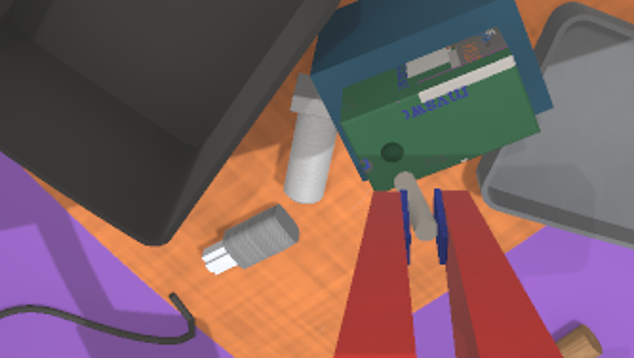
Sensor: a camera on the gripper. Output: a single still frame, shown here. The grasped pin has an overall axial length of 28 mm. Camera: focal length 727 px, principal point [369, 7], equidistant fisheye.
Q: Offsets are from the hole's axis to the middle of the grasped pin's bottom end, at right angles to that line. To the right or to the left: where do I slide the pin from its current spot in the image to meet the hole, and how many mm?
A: To the left, 3 mm
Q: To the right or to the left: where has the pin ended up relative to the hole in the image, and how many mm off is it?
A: To the right, 3 mm
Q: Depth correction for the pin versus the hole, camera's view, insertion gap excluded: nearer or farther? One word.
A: nearer
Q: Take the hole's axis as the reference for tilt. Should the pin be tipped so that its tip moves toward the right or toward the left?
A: Its tip should move toward the right.
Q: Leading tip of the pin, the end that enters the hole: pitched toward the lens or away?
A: Away
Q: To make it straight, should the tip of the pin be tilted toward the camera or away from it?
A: The tip should be tilted 3° toward the camera.
